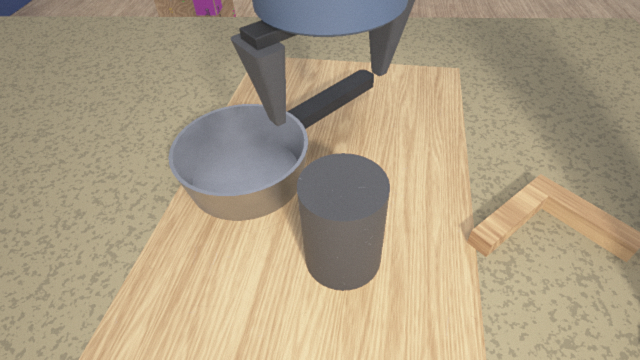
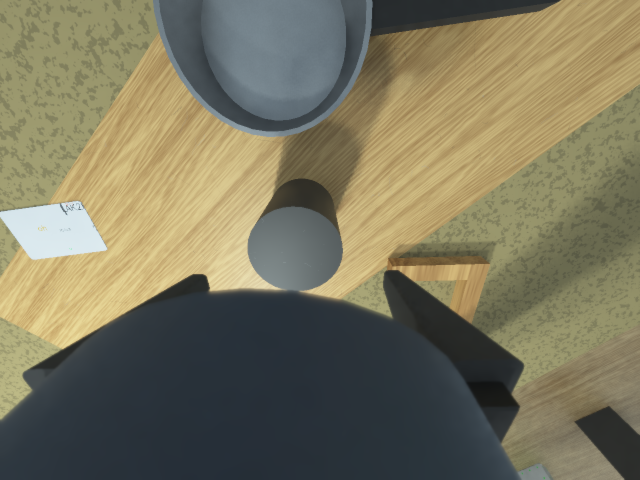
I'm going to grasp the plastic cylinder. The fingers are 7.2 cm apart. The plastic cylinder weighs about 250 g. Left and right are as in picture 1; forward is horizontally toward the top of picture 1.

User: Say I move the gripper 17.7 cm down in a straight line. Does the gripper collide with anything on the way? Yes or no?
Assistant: Yes
